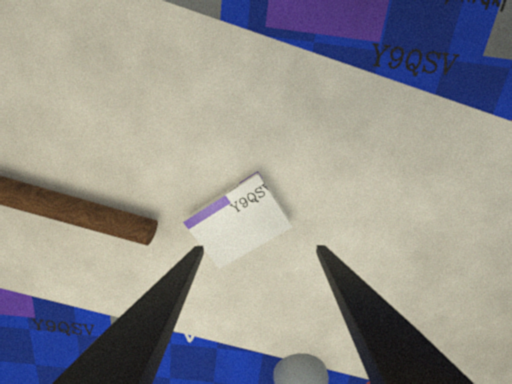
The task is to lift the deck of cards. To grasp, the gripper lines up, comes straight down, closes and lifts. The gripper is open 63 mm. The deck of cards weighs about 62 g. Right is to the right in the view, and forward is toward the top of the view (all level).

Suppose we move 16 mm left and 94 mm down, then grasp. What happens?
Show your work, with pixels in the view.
Open fingertips: (208, 197) and (276, 197)
Their height above the table: 5 mm
Way in: a finger hits the deck of cards at (277, 203).
Answer: A finger hits the deck of cards on the way in.

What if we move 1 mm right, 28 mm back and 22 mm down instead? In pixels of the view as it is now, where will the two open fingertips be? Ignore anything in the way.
(214, 270) and (307, 270)

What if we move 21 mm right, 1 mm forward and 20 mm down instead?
(243, 232) and (342, 232)
